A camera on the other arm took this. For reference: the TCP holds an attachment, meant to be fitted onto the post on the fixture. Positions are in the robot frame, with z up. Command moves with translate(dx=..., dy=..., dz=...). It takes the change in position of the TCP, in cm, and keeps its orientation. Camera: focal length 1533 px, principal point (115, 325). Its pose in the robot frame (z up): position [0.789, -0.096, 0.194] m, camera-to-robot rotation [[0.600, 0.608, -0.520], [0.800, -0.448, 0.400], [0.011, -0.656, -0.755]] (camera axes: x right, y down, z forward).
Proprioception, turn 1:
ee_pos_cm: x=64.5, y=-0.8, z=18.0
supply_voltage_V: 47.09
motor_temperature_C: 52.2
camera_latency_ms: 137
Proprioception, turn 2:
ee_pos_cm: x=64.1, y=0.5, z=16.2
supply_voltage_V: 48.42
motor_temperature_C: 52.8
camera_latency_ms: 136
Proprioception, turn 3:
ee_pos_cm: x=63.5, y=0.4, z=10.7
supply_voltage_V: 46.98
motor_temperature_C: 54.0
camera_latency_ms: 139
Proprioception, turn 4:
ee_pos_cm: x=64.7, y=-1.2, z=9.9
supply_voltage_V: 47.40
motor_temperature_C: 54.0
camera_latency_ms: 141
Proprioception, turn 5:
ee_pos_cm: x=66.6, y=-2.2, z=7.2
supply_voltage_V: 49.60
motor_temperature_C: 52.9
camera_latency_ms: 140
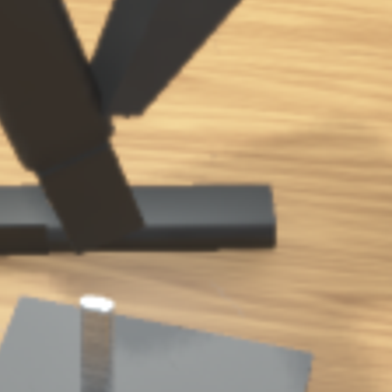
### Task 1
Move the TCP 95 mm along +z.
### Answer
translate(dx=0.0, dy=0.0, dz=9.5)

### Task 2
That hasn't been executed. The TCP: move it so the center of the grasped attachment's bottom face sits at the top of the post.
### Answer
translate(dx=0.2, dy=-0.2, dz=-1.3)
